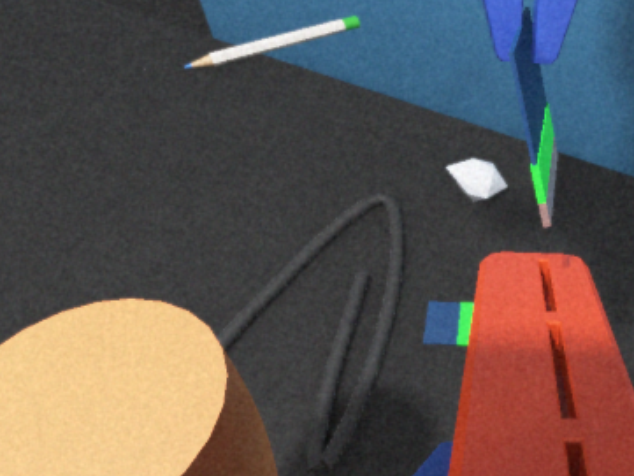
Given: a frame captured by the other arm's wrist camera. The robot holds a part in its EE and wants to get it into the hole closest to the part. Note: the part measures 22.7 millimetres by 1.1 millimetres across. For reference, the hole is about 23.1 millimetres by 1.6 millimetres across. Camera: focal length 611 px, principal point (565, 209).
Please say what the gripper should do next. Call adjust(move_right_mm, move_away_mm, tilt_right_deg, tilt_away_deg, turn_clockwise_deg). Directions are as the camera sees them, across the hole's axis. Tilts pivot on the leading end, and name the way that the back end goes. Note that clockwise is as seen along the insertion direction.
adjust(0.2, -2.4, 12, 18, -8)

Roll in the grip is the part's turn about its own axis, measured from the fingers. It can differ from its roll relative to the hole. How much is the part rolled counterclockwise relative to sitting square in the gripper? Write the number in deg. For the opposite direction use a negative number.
-12

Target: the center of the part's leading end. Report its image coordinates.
(551, 187)

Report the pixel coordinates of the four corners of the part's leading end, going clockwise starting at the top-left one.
(551, 155), (557, 155), (550, 226), (543, 227)

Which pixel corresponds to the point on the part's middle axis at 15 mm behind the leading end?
(534, 99)

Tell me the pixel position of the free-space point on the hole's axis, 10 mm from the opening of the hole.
(550, 222)

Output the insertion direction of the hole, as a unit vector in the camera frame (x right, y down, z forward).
[-0.06, 0.97, 0.23]

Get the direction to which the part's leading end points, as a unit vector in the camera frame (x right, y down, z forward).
[0.16, 0.84, 0.52]

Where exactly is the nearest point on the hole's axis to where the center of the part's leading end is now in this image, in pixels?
(552, 190)

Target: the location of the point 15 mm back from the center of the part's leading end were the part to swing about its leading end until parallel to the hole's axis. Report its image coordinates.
(556, 92)

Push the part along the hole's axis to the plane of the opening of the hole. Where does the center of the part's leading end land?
(546, 277)

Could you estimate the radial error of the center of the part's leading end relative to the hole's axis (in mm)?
2
